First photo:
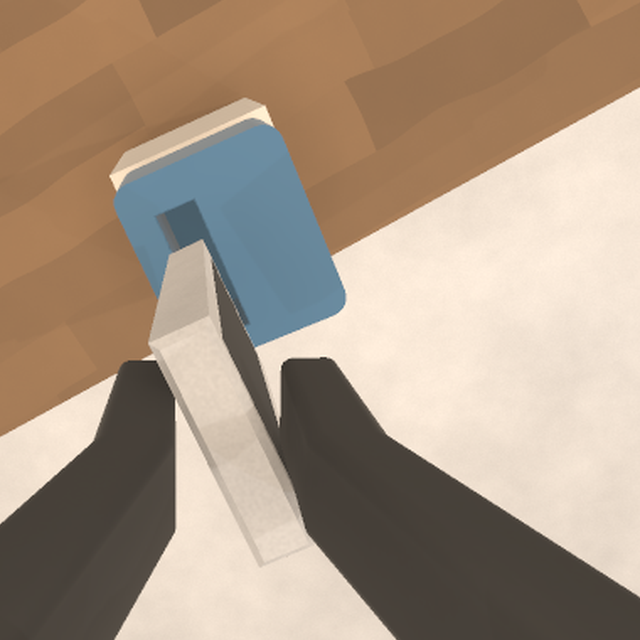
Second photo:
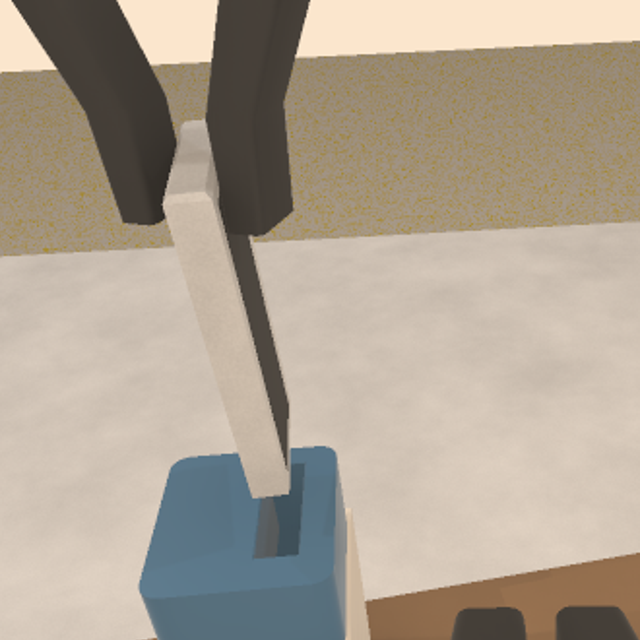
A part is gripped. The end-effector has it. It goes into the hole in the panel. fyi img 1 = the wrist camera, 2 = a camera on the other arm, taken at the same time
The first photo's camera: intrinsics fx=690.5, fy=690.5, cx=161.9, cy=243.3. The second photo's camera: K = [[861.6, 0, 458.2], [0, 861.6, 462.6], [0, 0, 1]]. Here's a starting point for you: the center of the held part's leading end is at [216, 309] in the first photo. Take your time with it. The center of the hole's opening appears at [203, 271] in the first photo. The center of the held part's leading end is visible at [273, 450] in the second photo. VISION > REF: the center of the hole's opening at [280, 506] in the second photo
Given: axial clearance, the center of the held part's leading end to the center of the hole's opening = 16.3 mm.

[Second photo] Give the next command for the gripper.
Swing the part's rear end 2° right and 6° away from the camera, pivoting on its leading end. Shift the part 1 mm left and 8 mm towards the camera. Then guide it straight in.

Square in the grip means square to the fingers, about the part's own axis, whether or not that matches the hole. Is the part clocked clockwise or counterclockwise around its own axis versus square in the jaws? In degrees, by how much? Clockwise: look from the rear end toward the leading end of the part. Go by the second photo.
counterclockwise, 24°
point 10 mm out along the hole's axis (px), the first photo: [204, 280]
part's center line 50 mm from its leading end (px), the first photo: [223, 361]
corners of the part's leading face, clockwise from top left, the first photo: [176, 256], [200, 244], [256, 362], [232, 373]
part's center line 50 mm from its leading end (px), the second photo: [238, 317]
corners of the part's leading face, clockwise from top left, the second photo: [263, 411], [287, 408], [285, 494], [258, 497]
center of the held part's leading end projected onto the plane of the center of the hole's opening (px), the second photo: [281, 490]
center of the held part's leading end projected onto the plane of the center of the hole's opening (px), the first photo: [213, 292]
